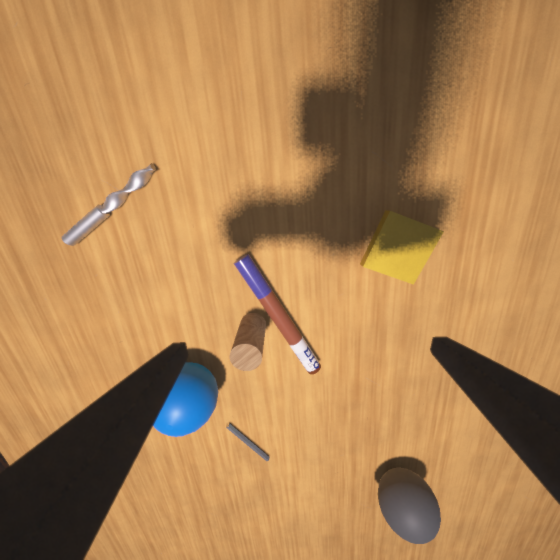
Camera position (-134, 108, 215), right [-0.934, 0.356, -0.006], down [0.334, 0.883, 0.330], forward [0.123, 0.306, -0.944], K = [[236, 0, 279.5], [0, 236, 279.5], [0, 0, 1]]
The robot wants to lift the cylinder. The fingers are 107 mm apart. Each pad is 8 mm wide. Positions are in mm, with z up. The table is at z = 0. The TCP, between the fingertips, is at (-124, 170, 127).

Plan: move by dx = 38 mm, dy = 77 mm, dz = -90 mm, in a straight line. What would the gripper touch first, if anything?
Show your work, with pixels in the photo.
Path of the gripper's tip: (308, 346) to (284, 367)
Height above the table: 127 mm to 37 mm
Nothing is in the way.
Answer: Nothing
